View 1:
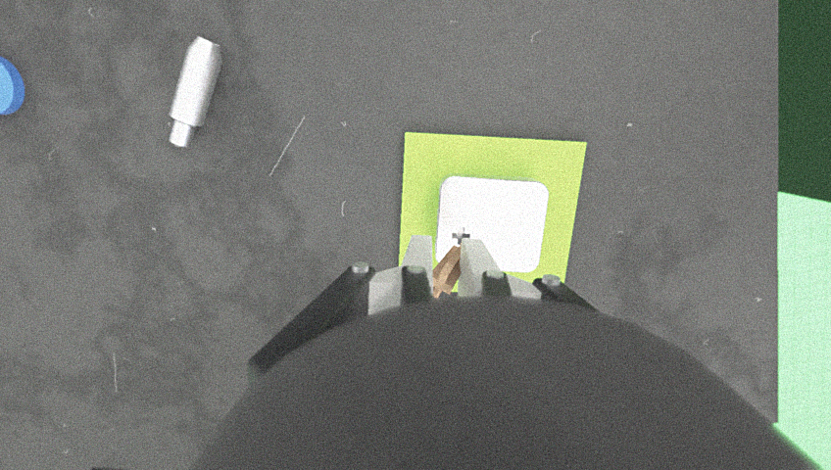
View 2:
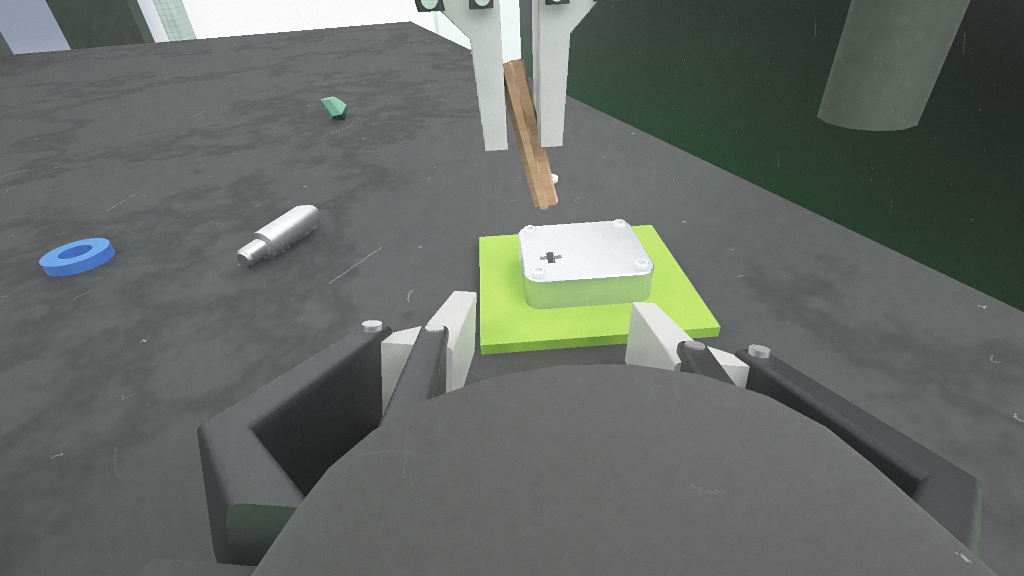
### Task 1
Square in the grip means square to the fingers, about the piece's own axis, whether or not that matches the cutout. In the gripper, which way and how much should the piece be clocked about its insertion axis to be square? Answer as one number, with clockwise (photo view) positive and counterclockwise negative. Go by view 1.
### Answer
-20°
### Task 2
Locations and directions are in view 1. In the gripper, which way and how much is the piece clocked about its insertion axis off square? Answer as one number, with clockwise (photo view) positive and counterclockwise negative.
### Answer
20°
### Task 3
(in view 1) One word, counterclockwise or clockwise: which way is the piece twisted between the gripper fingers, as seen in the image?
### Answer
clockwise
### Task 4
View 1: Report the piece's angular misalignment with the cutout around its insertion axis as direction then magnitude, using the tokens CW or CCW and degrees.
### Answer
CW 19
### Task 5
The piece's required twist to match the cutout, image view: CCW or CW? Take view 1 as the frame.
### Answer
CCW
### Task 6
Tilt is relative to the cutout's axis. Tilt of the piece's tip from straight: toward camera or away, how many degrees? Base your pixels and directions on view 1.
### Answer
Away, 9°
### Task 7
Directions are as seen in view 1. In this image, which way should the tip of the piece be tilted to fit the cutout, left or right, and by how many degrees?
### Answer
Left, 11 degrees
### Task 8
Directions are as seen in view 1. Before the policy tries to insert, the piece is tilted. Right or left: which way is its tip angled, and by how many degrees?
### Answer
Right, 11 degrees
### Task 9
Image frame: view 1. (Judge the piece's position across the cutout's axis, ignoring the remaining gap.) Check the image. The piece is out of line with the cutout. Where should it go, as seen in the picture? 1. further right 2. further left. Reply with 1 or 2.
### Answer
1
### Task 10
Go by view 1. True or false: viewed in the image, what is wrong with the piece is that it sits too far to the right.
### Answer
False
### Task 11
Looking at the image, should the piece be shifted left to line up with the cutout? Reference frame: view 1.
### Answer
No
